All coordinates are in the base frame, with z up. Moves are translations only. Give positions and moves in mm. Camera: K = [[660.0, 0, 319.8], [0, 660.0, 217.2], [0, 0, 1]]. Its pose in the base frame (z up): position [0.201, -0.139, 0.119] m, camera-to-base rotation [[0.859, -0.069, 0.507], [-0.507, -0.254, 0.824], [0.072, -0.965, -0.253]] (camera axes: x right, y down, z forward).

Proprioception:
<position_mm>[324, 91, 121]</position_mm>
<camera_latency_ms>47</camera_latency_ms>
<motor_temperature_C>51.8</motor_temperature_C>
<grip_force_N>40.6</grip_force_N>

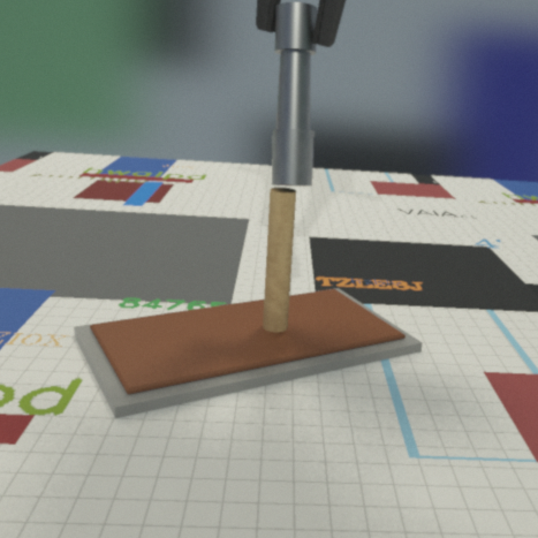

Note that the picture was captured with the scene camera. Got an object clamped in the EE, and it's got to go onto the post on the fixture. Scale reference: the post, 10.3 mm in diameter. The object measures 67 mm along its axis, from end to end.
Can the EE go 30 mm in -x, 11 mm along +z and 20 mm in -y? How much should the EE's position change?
[-30, -20, 11]
